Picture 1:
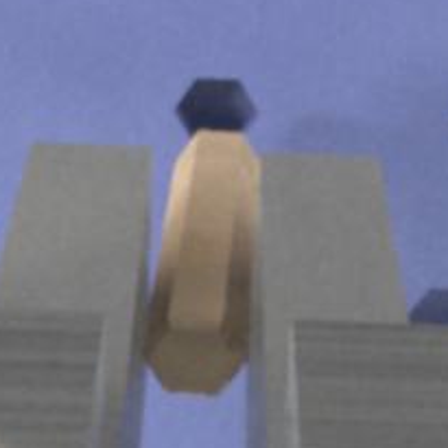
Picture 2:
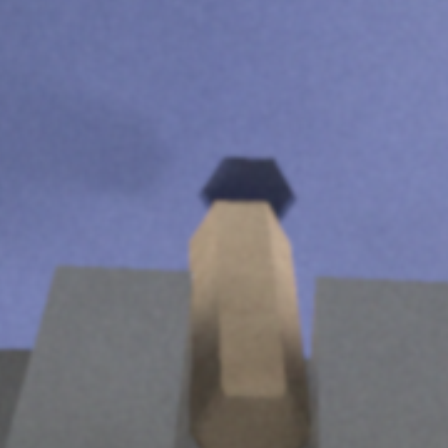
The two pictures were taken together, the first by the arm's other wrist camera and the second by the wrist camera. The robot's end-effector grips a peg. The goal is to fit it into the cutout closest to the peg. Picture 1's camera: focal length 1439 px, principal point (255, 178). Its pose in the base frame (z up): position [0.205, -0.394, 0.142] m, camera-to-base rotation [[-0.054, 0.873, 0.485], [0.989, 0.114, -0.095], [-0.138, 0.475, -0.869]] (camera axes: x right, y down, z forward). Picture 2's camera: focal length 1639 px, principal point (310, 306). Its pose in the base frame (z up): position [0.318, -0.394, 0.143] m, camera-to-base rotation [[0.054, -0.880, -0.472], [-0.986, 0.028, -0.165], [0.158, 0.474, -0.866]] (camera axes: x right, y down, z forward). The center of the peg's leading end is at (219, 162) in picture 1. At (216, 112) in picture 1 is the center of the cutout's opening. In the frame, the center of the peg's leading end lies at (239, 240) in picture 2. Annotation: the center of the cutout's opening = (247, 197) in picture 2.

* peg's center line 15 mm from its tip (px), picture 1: (206, 258)
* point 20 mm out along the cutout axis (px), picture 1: (209, 225)
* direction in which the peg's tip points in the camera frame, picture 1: [0.04, -0.50, 0.86]
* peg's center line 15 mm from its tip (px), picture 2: (245, 334)
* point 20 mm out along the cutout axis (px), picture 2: (244, 317)
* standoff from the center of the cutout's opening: 8.8 mm
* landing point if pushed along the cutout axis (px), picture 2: (241, 191)
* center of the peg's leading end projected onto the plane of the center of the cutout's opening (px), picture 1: (222, 116)
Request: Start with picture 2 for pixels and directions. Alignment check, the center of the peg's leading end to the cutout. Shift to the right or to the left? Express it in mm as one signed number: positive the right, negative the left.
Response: 0.5
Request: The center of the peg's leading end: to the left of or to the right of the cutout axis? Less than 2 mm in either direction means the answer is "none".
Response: none
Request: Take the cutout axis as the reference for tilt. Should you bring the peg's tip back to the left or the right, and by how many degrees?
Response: The right, 2°
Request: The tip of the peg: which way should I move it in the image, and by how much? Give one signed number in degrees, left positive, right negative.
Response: -2°
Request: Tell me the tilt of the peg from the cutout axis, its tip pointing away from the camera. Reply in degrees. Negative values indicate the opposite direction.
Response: 1
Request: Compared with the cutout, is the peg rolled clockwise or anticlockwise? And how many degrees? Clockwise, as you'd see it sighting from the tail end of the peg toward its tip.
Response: 0°
